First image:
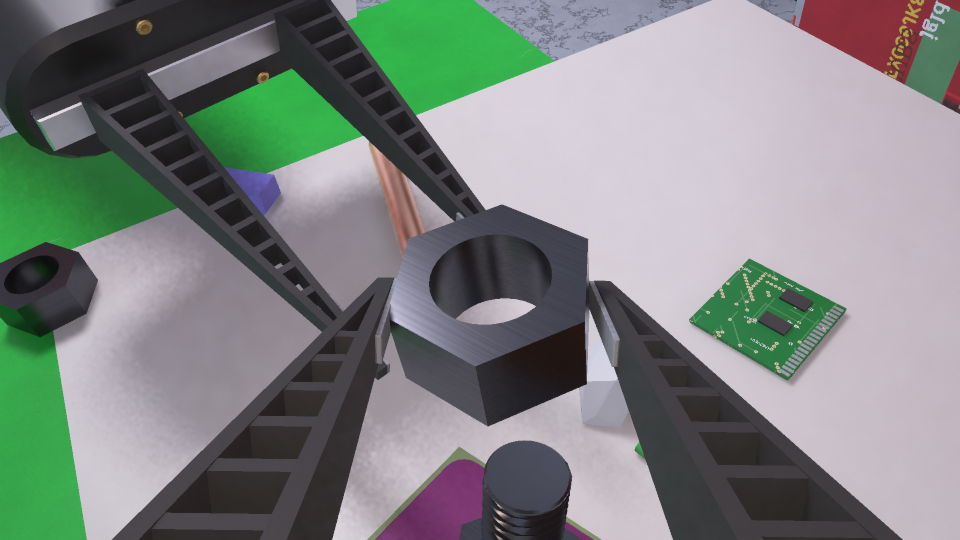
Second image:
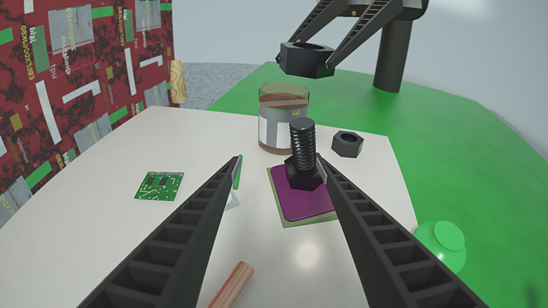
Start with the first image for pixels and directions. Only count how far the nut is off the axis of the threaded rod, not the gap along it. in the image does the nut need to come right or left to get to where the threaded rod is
right
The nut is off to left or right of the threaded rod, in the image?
Left
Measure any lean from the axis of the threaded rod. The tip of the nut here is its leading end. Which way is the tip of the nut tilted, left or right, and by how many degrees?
Right, 7 degrees
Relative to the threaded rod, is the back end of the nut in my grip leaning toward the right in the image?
No
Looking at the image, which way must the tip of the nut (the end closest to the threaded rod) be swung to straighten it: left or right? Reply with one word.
left
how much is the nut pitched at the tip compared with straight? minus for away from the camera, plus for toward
-8°
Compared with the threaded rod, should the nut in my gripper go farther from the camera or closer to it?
It should go farther from the camera.
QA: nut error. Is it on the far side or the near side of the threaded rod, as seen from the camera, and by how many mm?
Near side, 0.7 mm
